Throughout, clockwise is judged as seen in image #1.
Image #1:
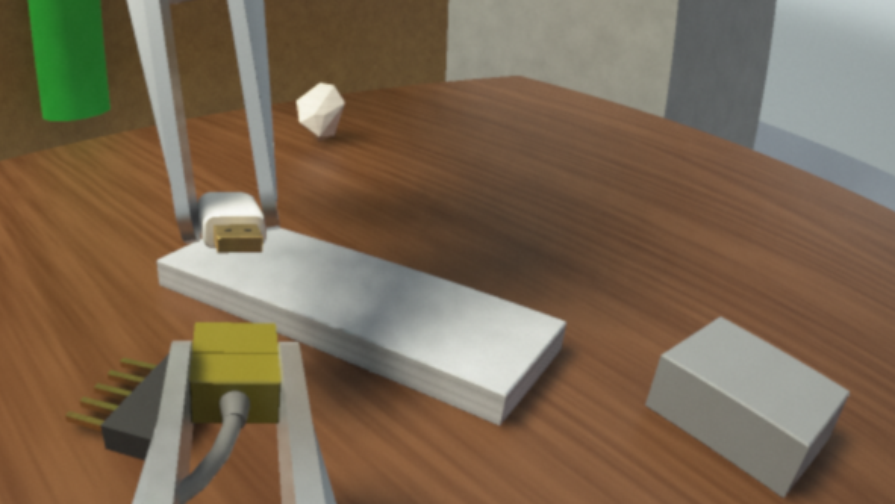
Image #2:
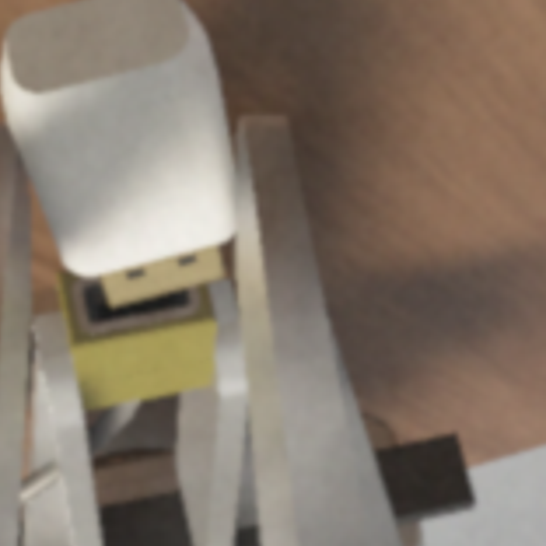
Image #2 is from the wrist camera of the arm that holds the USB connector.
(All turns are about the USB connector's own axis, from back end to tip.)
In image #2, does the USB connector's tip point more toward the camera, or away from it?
Away

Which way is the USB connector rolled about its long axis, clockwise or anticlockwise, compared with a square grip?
Clockwise
